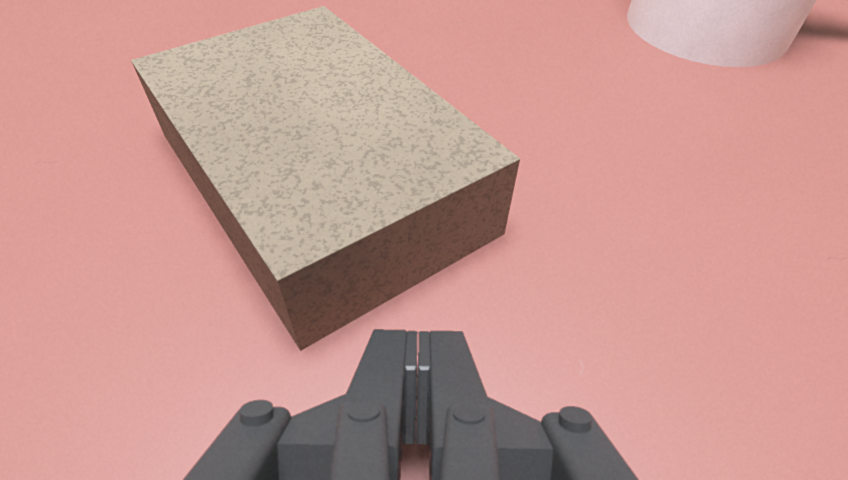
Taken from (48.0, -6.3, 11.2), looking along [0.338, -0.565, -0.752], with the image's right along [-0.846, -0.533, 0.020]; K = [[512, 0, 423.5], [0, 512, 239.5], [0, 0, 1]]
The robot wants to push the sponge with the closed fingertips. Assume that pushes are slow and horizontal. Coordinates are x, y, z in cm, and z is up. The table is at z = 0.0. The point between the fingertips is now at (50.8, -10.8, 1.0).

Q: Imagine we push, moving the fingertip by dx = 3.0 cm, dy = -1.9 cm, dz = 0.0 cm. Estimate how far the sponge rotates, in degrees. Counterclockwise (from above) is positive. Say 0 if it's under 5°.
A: 0

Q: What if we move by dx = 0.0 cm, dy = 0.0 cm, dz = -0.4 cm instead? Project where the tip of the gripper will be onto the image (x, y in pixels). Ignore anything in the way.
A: (417, 374)
